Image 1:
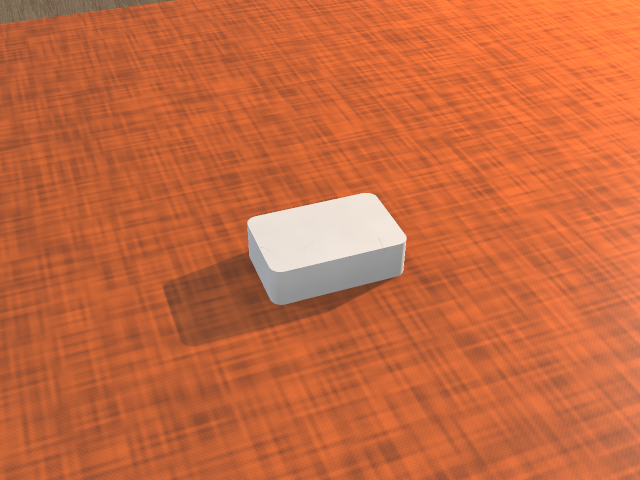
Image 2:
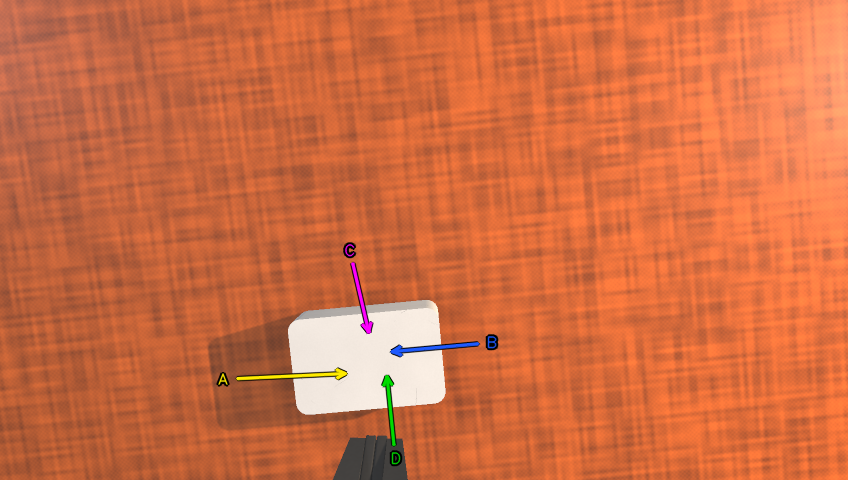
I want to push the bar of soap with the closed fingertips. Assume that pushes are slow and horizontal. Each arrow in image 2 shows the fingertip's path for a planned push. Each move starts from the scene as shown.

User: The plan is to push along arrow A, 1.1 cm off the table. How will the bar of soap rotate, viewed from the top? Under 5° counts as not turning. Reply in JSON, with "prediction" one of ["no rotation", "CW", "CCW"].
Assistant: {"prediction": "CCW"}

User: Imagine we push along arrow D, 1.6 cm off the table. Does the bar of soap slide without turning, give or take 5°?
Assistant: No.
